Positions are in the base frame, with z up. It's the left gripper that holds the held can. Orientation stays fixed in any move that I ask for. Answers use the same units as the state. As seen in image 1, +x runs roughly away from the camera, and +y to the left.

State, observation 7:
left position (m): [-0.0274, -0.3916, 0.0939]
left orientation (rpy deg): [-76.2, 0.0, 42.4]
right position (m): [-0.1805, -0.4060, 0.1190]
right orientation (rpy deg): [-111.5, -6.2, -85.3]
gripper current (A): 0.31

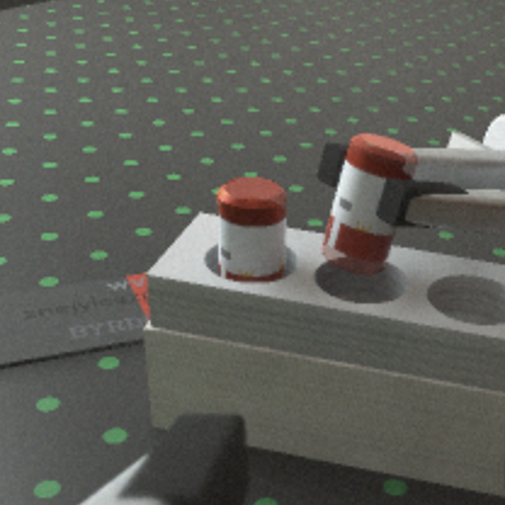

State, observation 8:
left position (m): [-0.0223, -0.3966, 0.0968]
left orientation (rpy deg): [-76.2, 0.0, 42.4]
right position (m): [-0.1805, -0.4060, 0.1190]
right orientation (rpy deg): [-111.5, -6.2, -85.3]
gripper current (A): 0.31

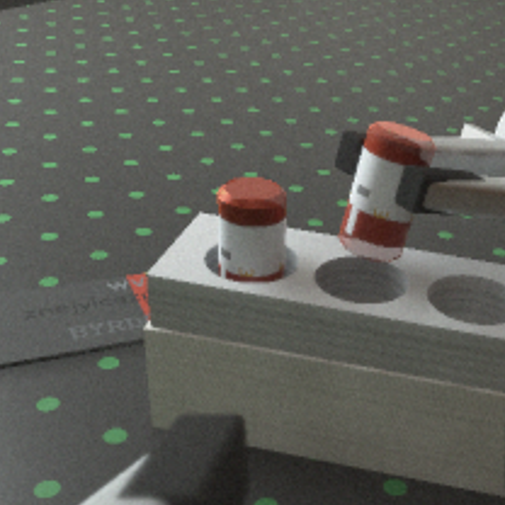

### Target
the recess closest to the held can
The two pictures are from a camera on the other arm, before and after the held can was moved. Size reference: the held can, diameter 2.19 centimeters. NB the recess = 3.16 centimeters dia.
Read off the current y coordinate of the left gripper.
-0.3966 m
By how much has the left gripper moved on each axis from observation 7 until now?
[0.0051, -0.0050, 0.0029]
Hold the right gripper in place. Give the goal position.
[-0.1805, -0.4060, 0.1190]
